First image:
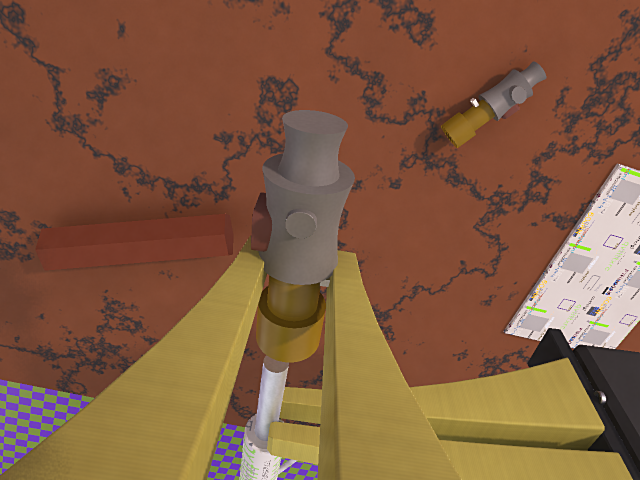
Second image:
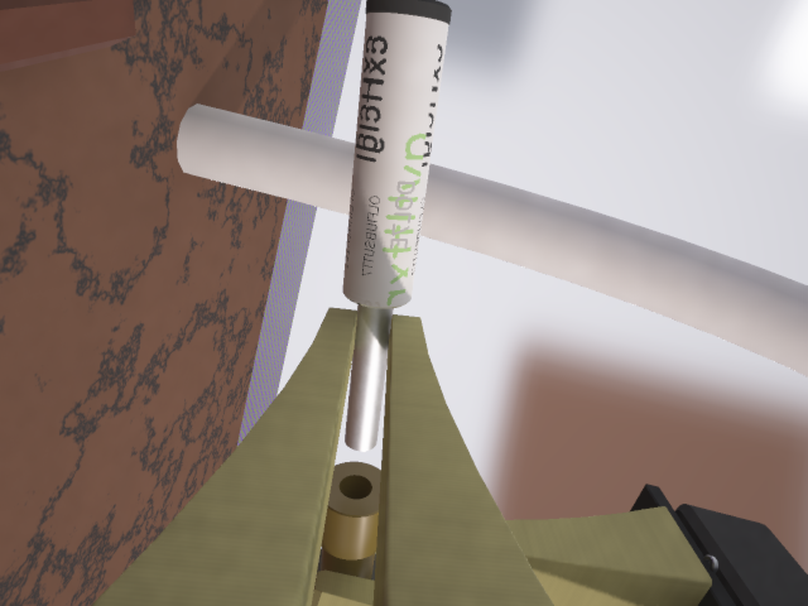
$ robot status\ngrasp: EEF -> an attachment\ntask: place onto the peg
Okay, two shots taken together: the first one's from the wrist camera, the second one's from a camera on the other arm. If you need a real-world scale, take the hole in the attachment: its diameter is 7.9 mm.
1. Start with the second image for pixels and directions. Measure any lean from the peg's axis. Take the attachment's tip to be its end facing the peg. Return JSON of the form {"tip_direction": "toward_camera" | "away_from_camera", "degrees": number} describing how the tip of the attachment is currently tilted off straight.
{"tip_direction": "toward_camera", "degrees": 2}
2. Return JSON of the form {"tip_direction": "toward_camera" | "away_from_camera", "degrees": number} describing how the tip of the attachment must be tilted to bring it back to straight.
{"tip_direction": "away_from_camera", "degrees": 2}
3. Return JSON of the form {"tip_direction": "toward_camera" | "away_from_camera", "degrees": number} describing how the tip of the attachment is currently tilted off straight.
{"tip_direction": "toward_camera", "degrees": 2}
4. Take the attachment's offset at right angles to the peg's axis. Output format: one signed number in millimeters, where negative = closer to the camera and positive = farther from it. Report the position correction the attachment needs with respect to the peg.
2
